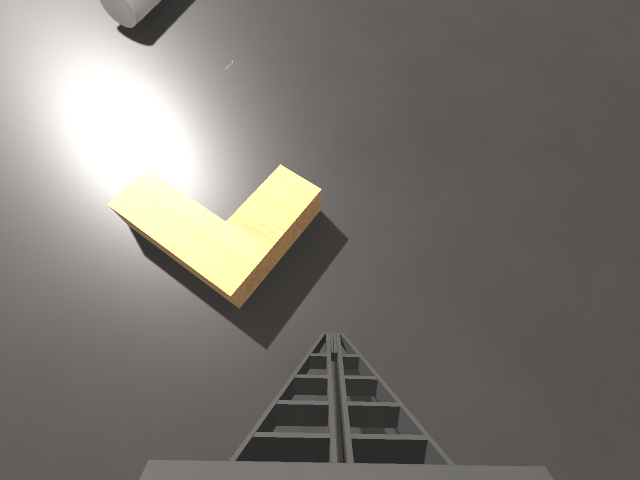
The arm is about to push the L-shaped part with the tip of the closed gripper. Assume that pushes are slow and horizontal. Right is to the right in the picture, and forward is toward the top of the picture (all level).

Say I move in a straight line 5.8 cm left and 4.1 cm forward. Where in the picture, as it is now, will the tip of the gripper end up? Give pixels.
(223, 259)

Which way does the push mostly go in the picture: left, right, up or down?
left

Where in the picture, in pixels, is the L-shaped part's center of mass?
(222, 229)

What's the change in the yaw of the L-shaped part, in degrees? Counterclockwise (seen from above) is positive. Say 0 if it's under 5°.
-17

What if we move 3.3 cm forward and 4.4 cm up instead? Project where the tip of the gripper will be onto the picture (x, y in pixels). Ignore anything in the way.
(337, 237)

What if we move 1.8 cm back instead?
(333, 376)
